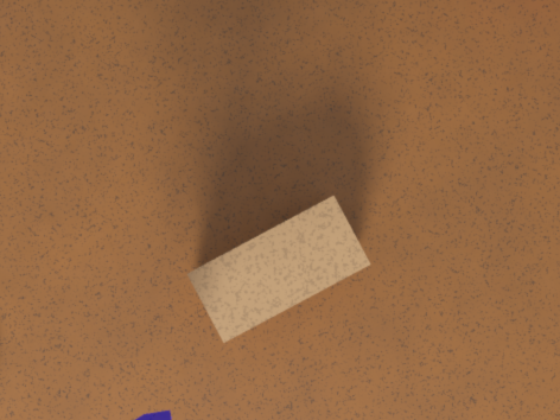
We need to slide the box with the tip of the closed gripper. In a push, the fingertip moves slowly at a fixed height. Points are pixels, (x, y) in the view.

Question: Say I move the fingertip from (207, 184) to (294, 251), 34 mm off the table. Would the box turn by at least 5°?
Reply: Yes
